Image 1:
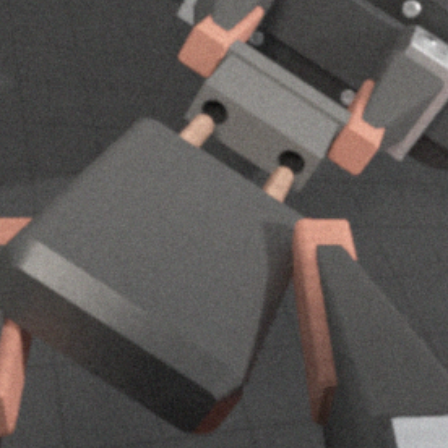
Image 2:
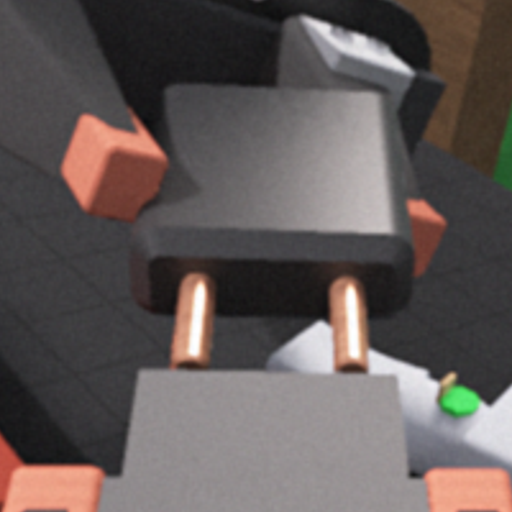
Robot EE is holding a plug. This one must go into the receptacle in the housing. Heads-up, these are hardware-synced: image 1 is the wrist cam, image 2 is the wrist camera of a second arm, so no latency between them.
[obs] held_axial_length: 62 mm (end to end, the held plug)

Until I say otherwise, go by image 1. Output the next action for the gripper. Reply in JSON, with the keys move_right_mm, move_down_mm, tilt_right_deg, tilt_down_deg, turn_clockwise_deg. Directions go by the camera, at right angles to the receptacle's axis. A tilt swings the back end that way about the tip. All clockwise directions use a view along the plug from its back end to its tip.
{"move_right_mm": 0.1, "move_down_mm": 0.0, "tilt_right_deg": 0, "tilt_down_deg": 0, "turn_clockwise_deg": 0}
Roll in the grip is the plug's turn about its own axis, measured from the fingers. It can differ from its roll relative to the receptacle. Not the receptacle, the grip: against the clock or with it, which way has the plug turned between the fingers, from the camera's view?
with
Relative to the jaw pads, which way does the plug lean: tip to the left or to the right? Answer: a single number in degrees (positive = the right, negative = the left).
21
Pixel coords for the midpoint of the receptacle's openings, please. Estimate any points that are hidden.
(252, 138)
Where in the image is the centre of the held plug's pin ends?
(243, 149)
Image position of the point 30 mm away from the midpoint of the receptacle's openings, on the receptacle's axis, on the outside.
(203, 208)
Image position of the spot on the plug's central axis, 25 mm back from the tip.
(200, 211)
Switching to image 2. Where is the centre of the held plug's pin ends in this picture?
(271, 371)
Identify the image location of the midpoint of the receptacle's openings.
(269, 404)
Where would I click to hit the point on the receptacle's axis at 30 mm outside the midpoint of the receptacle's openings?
(273, 255)
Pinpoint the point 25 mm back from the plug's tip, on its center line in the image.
(274, 251)
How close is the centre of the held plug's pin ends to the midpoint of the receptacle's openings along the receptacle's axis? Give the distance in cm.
0.6 cm
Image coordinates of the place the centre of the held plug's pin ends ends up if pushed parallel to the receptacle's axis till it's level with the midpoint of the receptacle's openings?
(270, 404)
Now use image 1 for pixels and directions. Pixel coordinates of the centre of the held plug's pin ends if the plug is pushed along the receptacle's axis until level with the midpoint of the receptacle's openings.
(252, 137)
